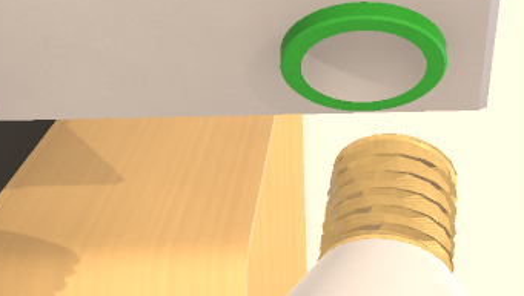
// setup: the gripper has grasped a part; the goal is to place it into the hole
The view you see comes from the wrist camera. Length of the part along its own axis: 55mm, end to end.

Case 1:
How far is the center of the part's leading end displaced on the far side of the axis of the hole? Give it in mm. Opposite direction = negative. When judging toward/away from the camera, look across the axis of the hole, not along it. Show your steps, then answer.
Leading end at (394, 172), hole at (363, 67)
Gap along the axis ≈ 17.0 mm
Pushed straight in, it lands at (390, 66)
Its miss has a component of 0.5 px nearer to the camera
Scale that way ≈ 4.0 px/mm
Offset = 0.5 / 4.0 = 0.1 mm
Answer: -0.1
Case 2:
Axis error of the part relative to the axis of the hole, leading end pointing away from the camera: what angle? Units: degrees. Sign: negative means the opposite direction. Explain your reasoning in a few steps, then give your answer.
Leading end at (394, 172)
10 mm back along its center line: (388, 234)
If it were straight, that would be at (397, 242)
The difference has a component of 6.3 px nearer to the camera
At about 3.63 px/mm, that's 6.3 / 3.63 = 1.7 mm
Its tail end leans asin(1.7 / 10) = 10° that way, so its leading end points further from the camera
Answer: 10
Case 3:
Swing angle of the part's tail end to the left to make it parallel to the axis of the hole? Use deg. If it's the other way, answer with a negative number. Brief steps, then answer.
Leading end at (394, 172)
10 mm back along its center line: (388, 234)
If it were straight, that would be at (397, 242)
The difference has a component of 8.7 px to the left
At about 7.89 px/mm, that's 8.7 / 7.89 = 1.1 mm
Its tail end leans asin(1.1 / 10) = 6° that way, so its leading end points to the right
Answer: -6
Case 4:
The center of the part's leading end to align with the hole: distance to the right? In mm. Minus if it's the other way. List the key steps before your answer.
Leading end at (394, 172), hole at (363, 67)
Gap along the axis ≈ 17.0 mm
Pushed straight in, it lands at (390, 66)
Its miss has a component of 26.5 px to the right
Scale that way ≈ 7.04 px/mm
Offset = 26.5 / 7.04 = 3.8 mm
Answer: -3.8
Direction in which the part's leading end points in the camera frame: [0.10, -0.63, 0.77]
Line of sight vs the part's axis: 51 degrees
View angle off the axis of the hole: 56 degrees
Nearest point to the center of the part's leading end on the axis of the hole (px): (366, 173)
